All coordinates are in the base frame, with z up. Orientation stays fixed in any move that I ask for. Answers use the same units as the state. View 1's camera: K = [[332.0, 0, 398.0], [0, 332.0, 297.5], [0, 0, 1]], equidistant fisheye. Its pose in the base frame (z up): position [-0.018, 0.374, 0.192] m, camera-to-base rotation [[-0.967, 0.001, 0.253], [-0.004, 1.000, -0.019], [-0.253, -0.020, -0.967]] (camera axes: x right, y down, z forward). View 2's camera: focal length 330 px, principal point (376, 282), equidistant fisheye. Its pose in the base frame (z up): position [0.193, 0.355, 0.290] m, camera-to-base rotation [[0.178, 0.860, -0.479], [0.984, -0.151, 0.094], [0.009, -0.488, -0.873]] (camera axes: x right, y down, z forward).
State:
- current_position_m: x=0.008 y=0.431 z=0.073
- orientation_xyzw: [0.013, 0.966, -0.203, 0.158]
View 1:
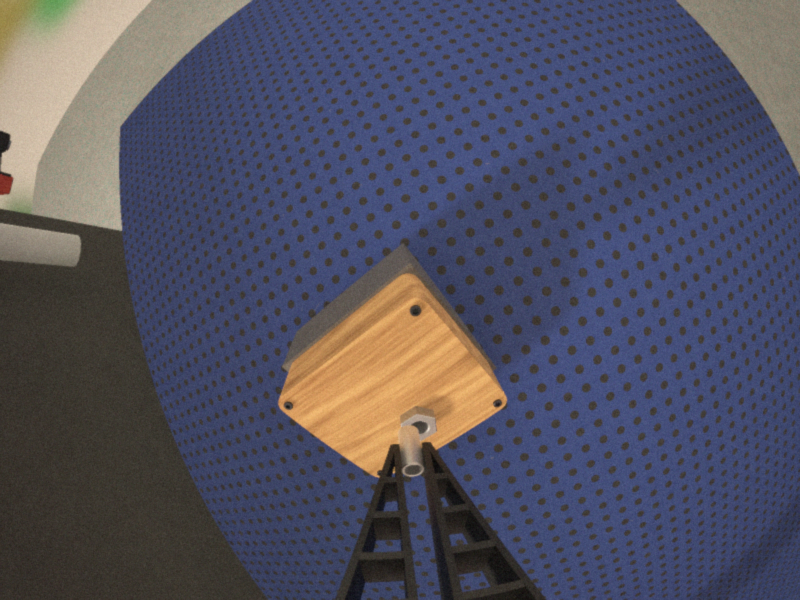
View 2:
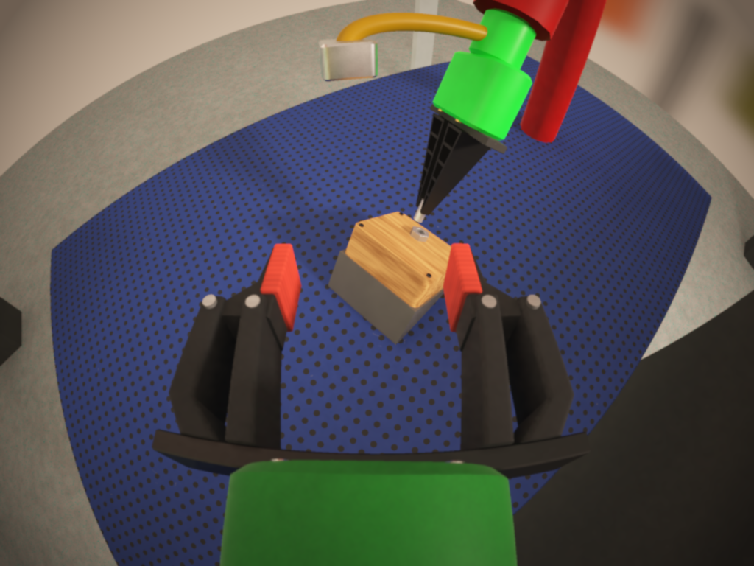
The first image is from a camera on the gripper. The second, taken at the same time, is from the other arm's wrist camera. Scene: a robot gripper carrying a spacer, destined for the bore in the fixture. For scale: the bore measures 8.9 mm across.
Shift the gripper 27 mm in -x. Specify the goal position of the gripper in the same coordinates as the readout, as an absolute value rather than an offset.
x=-0.019 y=0.431 z=0.073
